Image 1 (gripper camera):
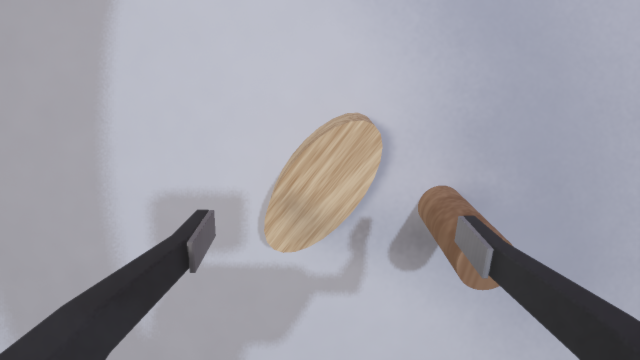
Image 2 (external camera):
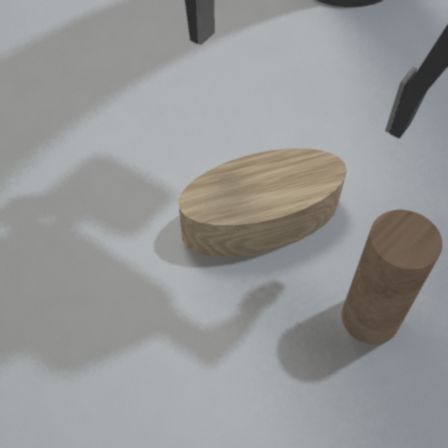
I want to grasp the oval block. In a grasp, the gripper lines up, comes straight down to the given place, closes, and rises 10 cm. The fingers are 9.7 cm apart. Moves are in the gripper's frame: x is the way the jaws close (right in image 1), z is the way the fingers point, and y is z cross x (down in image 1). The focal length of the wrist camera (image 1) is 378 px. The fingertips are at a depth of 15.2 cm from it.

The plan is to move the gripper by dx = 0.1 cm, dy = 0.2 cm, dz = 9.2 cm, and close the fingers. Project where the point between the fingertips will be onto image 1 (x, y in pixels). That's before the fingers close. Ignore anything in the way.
[330, 165]

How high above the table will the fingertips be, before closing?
0.9 cm

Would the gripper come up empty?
No

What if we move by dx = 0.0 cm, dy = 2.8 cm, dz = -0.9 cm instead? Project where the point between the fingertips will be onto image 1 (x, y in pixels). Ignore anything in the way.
[334, 298]

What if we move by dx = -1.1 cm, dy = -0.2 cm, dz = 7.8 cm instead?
[311, 165]

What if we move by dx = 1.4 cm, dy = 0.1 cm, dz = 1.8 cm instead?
[365, 211]

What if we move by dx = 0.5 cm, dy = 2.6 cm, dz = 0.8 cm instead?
[343, 272]
